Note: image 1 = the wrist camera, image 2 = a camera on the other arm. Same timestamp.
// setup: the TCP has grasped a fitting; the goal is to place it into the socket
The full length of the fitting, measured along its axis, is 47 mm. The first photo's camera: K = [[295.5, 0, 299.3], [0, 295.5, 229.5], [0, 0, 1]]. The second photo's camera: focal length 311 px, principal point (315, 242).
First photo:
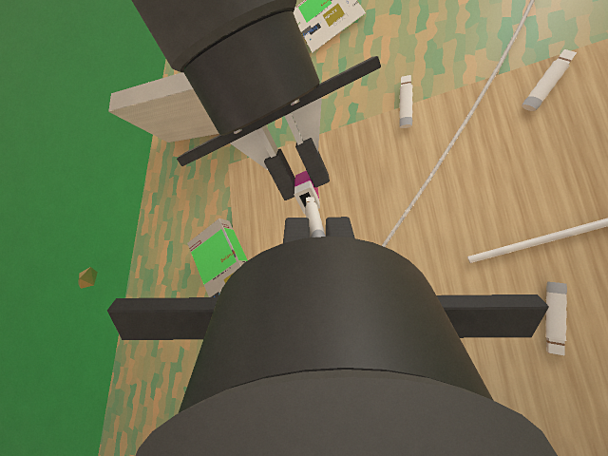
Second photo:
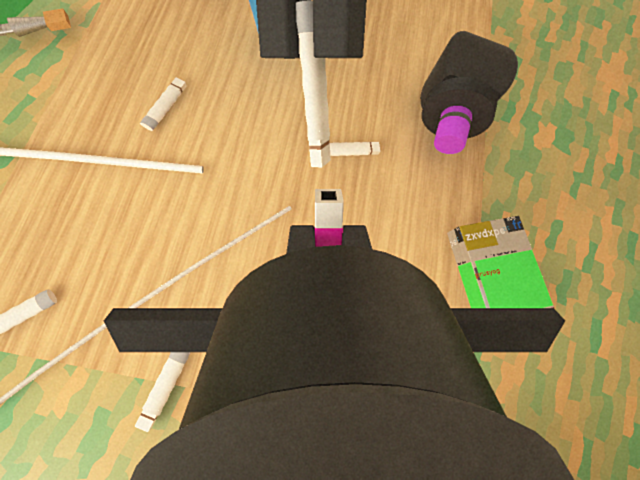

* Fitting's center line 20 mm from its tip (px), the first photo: (313, 219)
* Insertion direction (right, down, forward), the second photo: [0.00, 0.87, 0.50]
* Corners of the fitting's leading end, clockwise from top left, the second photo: (311, 166), (320, 160), (330, 160), (322, 167)
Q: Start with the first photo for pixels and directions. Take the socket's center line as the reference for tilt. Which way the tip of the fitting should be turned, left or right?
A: It should be turned to the right.
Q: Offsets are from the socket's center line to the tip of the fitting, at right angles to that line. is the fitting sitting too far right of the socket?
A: yes
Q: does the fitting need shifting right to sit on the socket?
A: no
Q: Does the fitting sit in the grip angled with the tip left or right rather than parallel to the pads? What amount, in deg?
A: 4.0 degrees left
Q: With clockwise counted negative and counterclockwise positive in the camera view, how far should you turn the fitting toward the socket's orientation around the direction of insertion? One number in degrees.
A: +23.8°
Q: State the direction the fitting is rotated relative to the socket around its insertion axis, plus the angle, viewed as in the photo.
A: clockwise, 23.8°
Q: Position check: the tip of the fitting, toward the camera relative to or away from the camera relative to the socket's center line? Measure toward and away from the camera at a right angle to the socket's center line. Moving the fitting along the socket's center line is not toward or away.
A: Toward
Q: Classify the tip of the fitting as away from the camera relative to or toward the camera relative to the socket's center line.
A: Toward
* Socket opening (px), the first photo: (307, 201)
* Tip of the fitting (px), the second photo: (321, 163)
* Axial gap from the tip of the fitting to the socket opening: 13.9 mm
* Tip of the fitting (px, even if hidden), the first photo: (309, 204)
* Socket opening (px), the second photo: (328, 195)
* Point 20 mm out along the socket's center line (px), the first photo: (307, 216)
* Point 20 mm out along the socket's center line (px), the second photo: (329, 144)
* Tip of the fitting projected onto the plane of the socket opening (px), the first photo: (309, 193)
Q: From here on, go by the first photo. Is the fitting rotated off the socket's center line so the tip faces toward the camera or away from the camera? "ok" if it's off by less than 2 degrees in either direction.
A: Away
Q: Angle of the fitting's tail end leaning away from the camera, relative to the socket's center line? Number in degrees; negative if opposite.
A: -2.8
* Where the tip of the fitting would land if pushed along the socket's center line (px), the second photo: (320, 199)
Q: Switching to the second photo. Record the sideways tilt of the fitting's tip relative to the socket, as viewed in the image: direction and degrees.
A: Right, 4.8°
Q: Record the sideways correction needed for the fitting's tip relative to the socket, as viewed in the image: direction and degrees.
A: Left, 4.8°
